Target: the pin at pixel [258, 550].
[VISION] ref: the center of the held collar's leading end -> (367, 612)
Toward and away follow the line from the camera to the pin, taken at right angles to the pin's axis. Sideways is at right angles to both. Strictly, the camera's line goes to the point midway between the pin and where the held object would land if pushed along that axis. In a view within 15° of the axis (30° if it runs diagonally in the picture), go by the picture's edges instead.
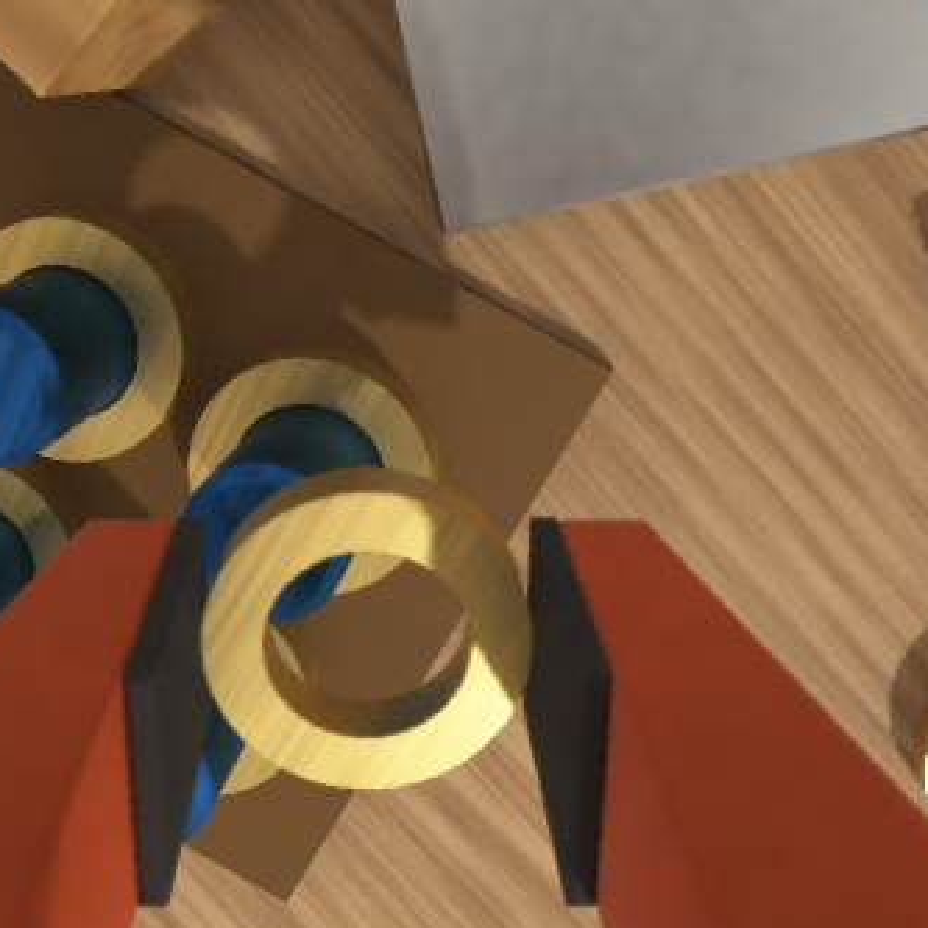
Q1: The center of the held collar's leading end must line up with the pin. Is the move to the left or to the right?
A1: left
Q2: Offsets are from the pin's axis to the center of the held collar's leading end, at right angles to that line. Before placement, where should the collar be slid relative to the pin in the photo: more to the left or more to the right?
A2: It should be slid more to the left.
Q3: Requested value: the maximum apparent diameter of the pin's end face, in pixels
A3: 143
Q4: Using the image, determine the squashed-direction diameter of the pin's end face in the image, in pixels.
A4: 128
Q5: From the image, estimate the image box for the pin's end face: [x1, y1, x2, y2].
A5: [189, 483, 328, 616]
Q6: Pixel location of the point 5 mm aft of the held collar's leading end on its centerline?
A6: (367, 641)
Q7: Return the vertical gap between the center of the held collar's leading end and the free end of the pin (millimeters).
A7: 7.8
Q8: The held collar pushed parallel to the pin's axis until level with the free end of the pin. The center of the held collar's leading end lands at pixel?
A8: (383, 575)
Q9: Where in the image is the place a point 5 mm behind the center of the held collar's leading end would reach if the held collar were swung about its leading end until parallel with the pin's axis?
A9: (355, 639)
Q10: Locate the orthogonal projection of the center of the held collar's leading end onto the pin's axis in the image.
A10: (233, 585)
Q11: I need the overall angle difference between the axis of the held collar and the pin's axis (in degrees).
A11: 11
